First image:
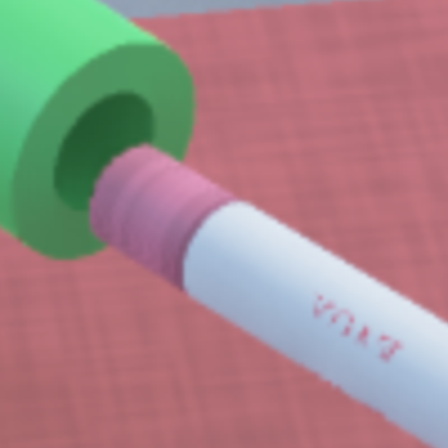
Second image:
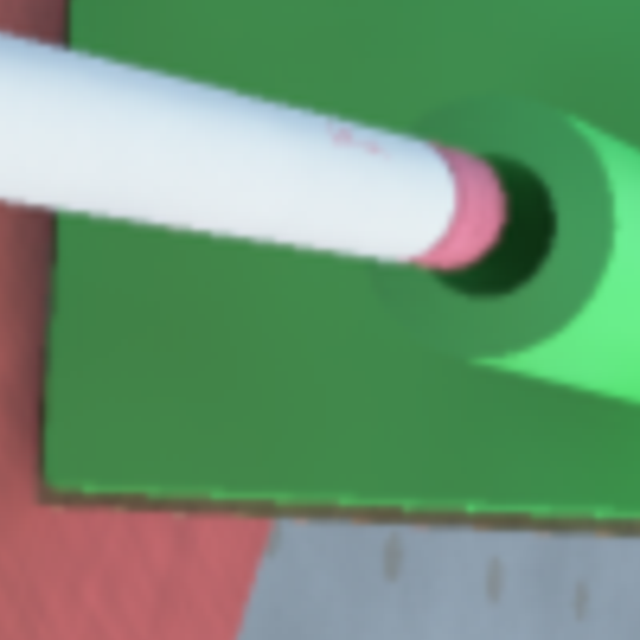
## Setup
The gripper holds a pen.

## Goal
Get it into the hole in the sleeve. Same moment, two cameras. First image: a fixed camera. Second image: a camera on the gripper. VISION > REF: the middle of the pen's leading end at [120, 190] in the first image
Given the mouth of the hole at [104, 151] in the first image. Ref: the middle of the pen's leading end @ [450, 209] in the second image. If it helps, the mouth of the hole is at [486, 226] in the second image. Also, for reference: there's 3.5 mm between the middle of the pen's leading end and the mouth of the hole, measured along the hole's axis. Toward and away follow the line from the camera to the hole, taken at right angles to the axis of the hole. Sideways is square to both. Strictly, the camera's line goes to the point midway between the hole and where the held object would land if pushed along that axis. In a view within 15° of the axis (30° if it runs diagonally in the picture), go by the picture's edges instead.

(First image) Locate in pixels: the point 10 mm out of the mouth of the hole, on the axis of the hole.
[174, 199]

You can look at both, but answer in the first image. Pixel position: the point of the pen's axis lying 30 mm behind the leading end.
[351, 331]

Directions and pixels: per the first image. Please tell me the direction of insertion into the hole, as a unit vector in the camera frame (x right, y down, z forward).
[-0.62, -0.42, 0.66]

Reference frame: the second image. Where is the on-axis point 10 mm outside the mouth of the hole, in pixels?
[448, 212]

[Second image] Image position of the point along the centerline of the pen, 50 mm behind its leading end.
[219, 162]

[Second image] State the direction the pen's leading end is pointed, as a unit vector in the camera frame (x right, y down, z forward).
[0.44, 0.00, 0.90]

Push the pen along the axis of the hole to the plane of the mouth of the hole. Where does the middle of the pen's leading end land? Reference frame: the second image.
[463, 214]

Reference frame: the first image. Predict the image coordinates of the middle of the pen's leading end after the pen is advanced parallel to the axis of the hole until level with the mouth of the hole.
[96, 173]

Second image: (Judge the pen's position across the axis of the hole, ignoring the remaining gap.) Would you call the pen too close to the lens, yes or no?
No

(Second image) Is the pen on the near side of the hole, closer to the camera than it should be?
No

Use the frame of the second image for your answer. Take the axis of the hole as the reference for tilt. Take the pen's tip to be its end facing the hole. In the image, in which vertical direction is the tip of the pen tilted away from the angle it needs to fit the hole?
Up

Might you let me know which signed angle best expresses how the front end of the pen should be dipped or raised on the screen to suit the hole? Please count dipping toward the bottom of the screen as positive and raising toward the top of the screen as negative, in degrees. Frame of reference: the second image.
+3°

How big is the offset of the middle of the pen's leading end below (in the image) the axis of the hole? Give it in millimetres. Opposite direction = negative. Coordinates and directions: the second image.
-0.3
